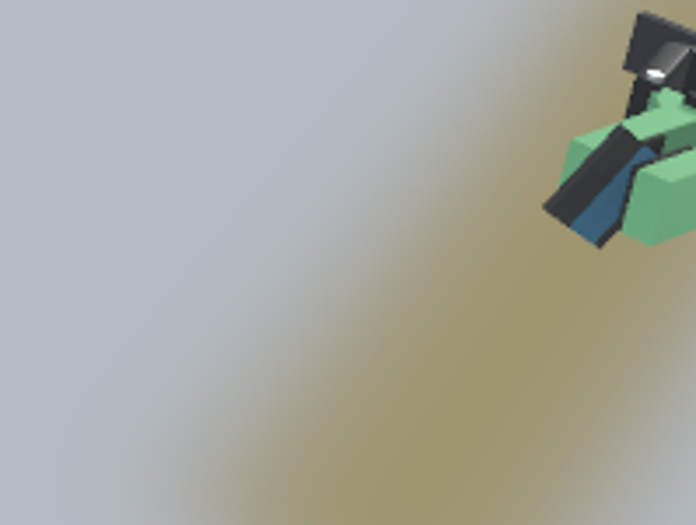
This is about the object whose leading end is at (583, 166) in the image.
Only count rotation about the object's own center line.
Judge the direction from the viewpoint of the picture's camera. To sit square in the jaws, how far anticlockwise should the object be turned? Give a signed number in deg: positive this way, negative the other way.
16
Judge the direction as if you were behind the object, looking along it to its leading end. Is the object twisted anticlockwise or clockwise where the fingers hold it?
Anticlockwise
